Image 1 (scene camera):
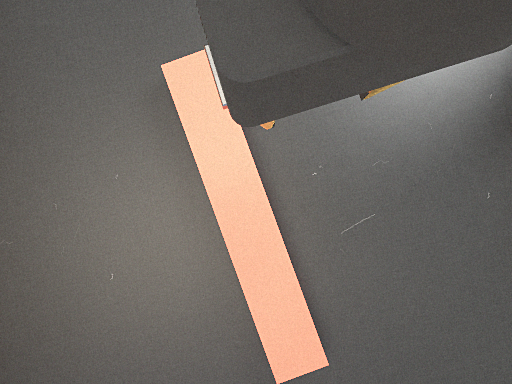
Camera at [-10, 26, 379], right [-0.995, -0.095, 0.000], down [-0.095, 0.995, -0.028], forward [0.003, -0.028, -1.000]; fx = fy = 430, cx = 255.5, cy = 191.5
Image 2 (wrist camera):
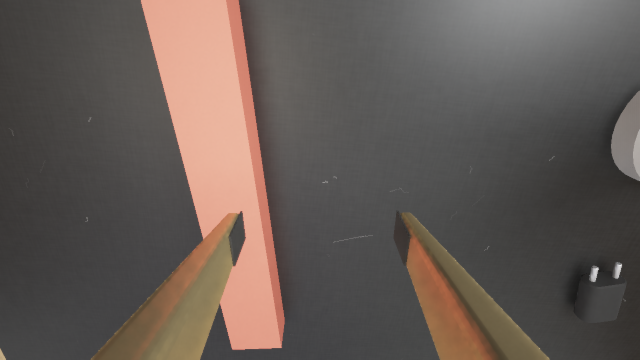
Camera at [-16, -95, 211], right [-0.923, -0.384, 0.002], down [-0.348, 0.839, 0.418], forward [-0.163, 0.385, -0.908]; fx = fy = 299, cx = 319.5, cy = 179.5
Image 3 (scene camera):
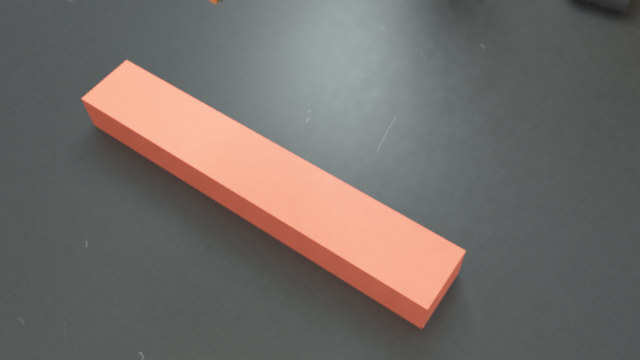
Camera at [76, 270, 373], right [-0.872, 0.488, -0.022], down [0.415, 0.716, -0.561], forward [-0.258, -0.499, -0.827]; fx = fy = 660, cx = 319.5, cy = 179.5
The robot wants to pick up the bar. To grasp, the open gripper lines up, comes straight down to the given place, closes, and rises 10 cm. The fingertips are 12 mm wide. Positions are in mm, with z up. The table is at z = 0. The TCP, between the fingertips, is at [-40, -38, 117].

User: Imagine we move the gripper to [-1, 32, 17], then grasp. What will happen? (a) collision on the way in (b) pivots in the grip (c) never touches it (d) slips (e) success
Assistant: e

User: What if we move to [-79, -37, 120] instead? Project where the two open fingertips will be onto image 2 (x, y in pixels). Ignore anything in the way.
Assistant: [340, 264] and [486, 264]

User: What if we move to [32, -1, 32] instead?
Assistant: [149, 160] and [237, 160]

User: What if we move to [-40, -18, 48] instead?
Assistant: [260, 187] and [353, 187]

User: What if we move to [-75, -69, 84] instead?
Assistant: [356, 156] and [481, 156]

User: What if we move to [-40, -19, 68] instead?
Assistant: [254, 202] and [357, 202]

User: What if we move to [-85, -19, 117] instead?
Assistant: [335, 294] and [468, 293]

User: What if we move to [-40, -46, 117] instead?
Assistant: [250, 207] and [405, 206]
